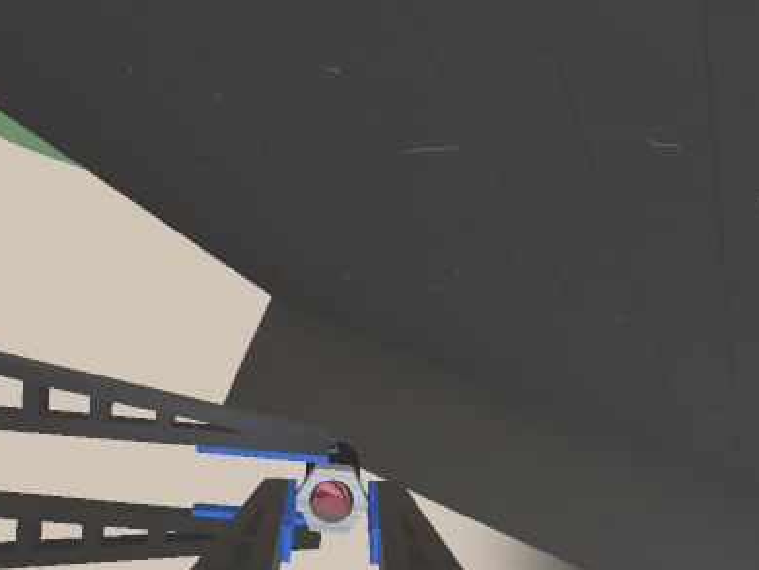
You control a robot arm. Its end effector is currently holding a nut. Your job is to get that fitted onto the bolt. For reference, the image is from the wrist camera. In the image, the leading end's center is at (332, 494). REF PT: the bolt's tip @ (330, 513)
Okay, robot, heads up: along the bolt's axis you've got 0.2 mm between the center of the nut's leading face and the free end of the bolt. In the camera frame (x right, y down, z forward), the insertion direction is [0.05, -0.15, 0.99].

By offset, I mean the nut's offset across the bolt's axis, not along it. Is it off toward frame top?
Yes
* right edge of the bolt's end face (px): (349, 513)
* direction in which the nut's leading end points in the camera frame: [0.05, -0.15, 0.99]
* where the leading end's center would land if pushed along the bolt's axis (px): (332, 493)
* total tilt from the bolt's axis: 0 degrees
